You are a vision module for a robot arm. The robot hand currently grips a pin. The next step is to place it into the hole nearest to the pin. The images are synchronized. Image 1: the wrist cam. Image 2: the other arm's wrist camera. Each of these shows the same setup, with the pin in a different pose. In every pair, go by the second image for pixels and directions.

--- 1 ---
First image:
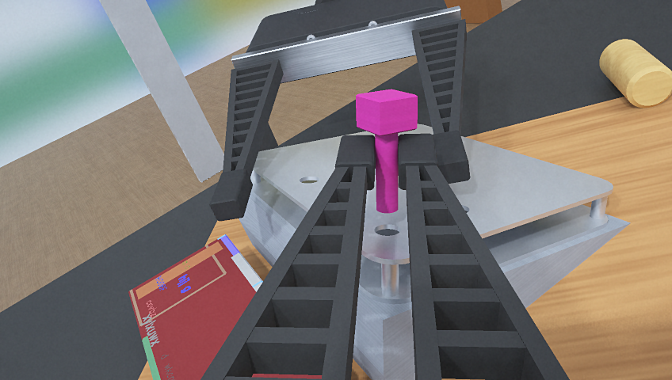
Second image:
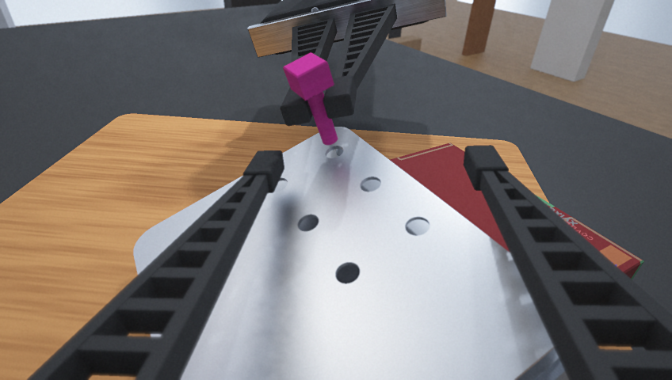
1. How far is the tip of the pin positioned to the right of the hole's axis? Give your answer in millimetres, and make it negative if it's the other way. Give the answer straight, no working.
-0.1

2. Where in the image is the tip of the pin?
[330, 140]

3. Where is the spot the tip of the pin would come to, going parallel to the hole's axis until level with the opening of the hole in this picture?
[334, 152]

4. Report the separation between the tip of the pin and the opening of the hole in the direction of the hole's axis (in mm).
6.9

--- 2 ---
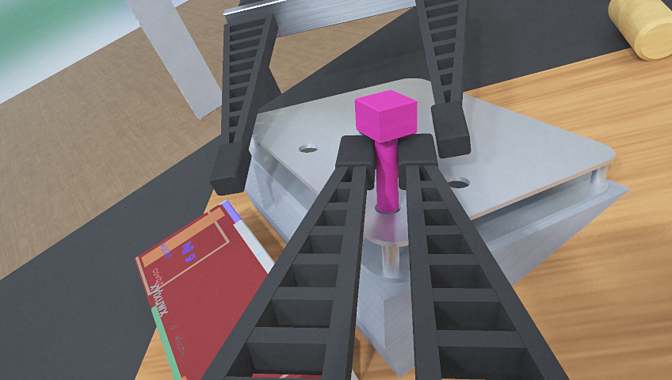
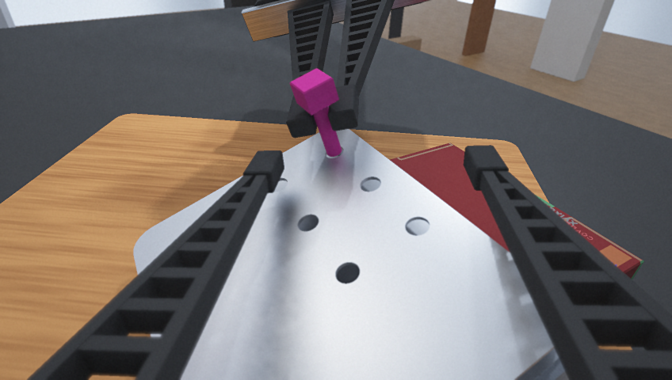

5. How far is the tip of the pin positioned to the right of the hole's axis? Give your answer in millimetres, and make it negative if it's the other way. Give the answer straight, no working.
0.0

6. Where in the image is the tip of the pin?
[334, 151]

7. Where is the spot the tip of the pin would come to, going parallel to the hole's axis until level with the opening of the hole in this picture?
[334, 151]

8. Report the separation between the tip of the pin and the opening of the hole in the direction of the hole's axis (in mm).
0.1
